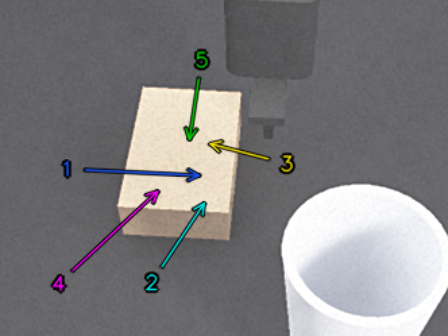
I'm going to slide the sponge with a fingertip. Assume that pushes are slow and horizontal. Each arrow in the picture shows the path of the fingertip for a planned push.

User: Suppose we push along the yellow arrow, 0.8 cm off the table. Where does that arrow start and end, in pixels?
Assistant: From (268, 158) to (210, 143)

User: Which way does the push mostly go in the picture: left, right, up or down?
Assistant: left

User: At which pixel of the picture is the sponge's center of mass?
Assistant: (184, 160)

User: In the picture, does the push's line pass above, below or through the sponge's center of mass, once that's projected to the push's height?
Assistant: Above it

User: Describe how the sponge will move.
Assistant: It slides, and turns counterclockwise by about 10° (seen from above).
